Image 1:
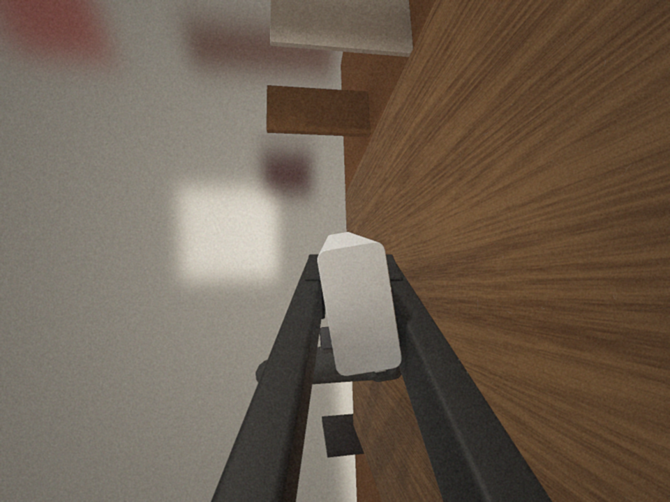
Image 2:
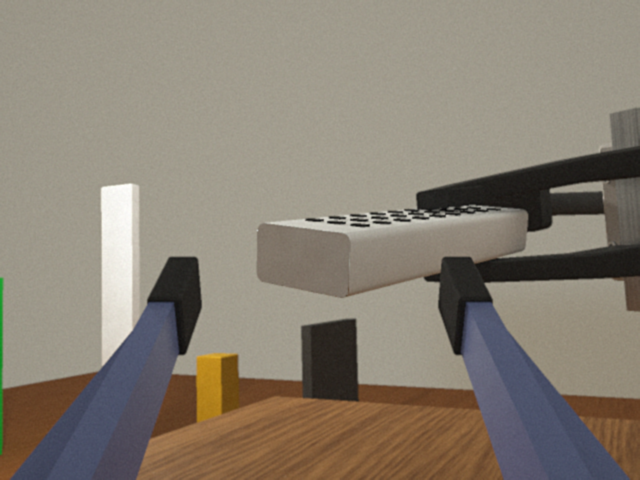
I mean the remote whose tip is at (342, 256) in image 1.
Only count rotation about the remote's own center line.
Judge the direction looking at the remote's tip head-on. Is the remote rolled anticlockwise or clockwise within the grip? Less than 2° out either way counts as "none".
clockwise
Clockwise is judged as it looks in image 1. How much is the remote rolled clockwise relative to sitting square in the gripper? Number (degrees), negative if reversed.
-10
